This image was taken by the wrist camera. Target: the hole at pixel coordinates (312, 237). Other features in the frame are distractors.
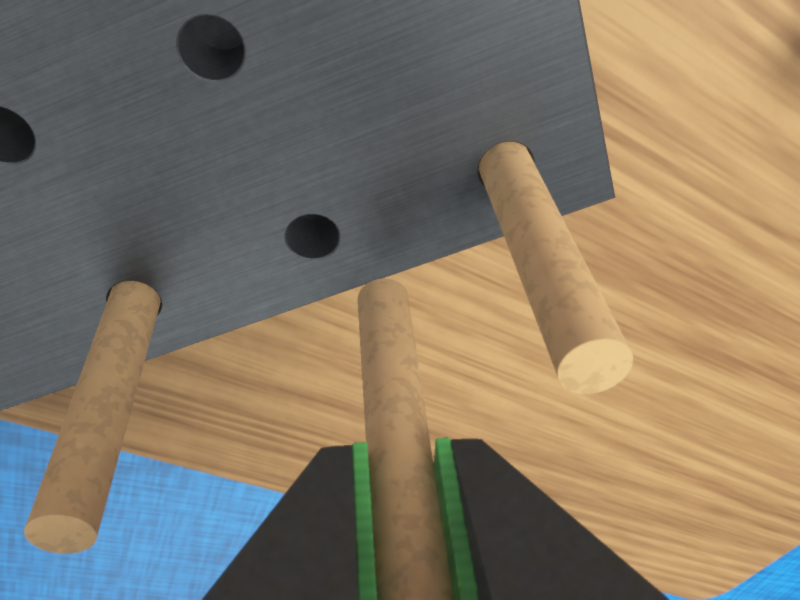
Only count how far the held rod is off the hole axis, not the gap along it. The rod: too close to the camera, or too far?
Too far
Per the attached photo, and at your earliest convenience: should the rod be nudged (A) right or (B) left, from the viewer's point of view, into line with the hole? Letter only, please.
B
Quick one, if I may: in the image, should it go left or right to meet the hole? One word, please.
left
